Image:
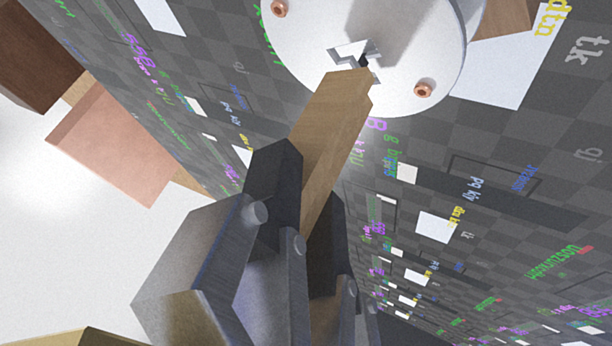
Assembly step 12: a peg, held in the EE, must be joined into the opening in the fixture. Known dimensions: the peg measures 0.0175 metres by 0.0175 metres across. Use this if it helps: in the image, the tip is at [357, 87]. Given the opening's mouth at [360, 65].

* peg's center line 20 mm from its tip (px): [333, 131]
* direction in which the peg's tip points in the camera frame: [0.44, -0.82, 0.36]
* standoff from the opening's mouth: 0.7 cm
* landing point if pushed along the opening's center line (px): [365, 72]
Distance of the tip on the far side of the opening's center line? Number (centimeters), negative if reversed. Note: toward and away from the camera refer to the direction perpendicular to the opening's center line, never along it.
0.2
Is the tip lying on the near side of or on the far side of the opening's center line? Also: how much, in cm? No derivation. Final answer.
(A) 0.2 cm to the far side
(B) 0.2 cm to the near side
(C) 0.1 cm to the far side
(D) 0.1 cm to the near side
A
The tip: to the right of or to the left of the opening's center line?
right
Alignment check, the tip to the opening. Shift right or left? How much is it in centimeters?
0.3 cm left
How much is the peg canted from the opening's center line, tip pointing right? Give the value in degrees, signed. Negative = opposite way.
0
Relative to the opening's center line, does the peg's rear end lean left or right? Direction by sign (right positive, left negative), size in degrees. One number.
0
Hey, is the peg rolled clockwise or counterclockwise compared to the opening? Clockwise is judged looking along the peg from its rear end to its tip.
clockwise
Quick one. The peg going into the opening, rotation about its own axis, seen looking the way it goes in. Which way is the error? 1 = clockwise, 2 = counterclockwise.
1
